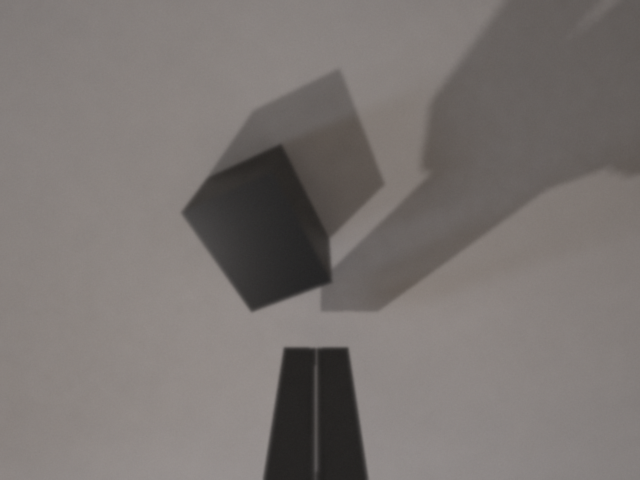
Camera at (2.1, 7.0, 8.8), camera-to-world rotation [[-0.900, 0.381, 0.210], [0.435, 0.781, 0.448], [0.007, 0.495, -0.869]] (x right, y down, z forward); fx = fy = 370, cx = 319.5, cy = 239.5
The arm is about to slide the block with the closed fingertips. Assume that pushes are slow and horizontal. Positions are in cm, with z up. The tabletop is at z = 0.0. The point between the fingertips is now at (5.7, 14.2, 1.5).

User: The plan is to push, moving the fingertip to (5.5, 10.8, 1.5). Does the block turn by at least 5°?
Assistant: Yes.

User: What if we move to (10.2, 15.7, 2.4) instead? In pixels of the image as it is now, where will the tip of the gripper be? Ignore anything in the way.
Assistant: (202, 461)

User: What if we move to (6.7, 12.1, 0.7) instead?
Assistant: (250, 300)

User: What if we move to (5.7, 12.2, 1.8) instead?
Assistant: (279, 318)

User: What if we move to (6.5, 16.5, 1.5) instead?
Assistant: (326, 415)
